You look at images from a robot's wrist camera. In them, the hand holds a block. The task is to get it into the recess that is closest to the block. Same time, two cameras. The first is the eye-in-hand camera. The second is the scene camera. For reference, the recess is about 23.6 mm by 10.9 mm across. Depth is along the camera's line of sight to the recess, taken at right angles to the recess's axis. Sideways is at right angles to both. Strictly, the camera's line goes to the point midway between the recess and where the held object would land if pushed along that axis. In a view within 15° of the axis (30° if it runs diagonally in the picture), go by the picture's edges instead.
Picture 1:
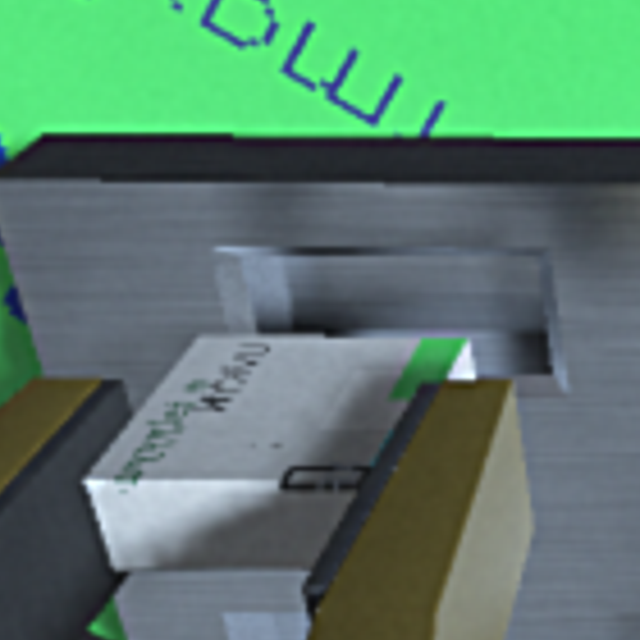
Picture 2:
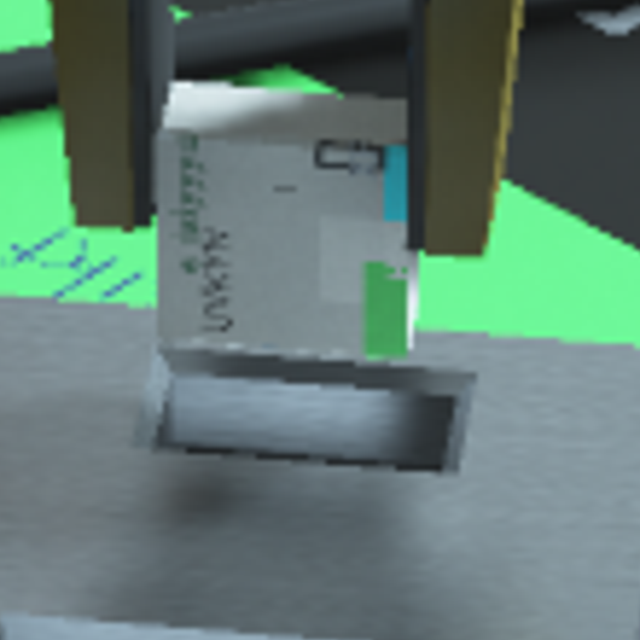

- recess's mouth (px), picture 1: x=394, y=324
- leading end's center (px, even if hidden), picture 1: x=344, y=375
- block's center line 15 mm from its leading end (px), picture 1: x=275, y=486
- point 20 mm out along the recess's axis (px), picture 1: x=310, y=461
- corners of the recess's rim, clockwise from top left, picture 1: x=231, y=263, x=533, y=265, x=549, y=383, x=260, y=381
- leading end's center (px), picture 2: x=288, y=326
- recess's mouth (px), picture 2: x=305, y=409
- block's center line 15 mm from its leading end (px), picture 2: x=288, y=169
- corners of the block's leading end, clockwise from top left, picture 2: x=176, y=293, x=411, y=312, x=401, y=359, x=164, y=339
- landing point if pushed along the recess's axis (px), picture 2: x=288, y=408
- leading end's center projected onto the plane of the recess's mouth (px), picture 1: x=377, y=324
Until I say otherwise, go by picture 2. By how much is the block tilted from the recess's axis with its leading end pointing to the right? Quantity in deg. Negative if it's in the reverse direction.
0
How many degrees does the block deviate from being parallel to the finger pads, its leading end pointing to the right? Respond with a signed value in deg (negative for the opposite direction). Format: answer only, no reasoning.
0
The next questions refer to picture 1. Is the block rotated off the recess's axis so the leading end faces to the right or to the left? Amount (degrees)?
0 degrees
